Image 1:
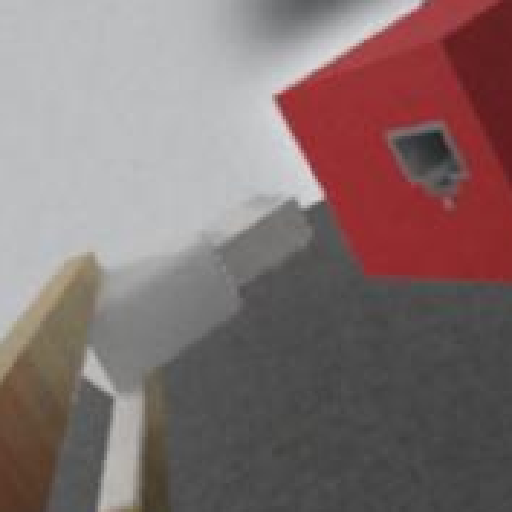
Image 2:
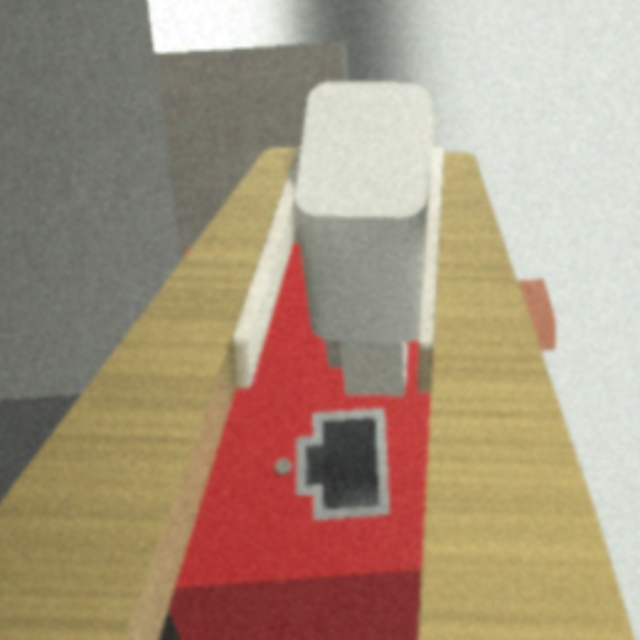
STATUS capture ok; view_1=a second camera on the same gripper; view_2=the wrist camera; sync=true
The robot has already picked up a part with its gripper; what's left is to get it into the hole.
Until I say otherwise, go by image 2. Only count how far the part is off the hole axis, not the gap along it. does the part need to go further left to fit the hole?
yes

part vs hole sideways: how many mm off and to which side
4.6 mm, right

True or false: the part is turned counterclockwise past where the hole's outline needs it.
False
